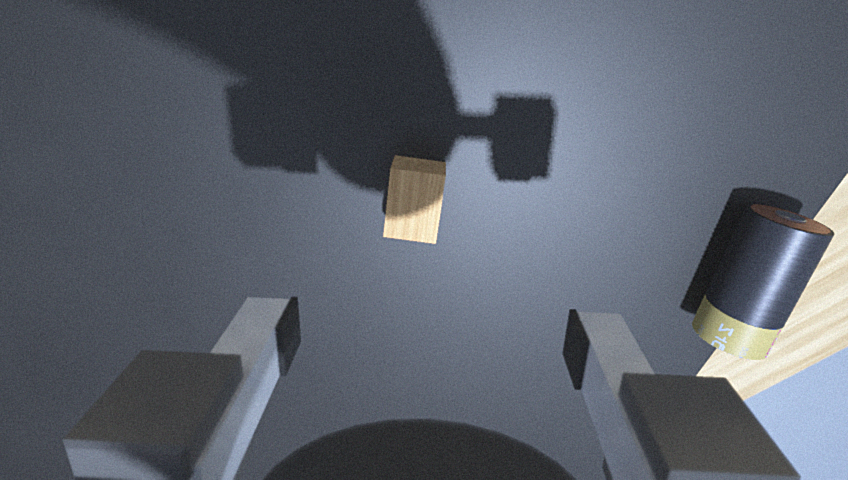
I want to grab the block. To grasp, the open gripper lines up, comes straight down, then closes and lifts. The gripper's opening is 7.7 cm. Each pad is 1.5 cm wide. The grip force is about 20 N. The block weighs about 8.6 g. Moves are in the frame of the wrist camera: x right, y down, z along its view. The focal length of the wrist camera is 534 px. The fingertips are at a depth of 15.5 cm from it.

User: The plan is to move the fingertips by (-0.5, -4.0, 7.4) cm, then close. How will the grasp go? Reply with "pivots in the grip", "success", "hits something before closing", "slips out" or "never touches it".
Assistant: success

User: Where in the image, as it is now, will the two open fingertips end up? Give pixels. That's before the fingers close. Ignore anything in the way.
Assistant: (327, 200) and (506, 207)
